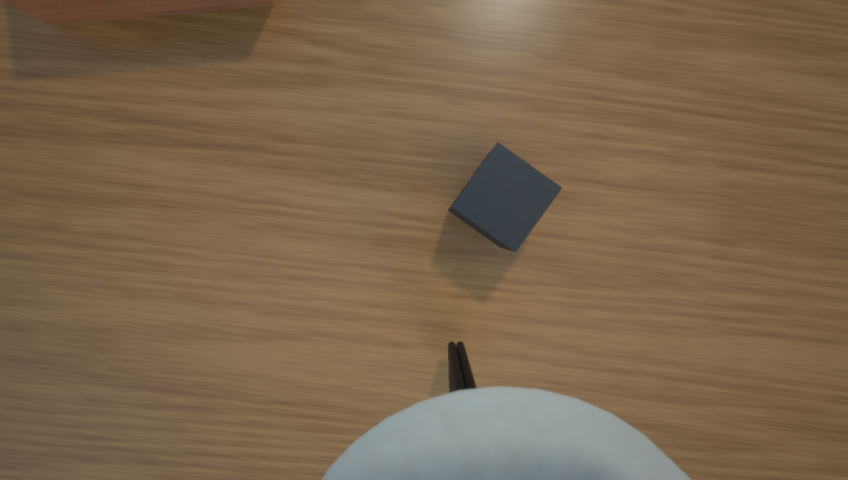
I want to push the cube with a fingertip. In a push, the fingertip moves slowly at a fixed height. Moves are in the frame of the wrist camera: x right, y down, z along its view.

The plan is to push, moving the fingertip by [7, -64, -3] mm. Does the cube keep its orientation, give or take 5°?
No

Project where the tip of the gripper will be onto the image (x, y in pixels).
[473, 216]

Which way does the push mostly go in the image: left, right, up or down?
up

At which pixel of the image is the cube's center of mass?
[499, 200]

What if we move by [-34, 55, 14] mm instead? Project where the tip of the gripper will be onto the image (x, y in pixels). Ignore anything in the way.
[382, 469]

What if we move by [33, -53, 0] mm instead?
[533, 241]

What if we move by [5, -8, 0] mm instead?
[468, 345]

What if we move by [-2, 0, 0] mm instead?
[452, 364]
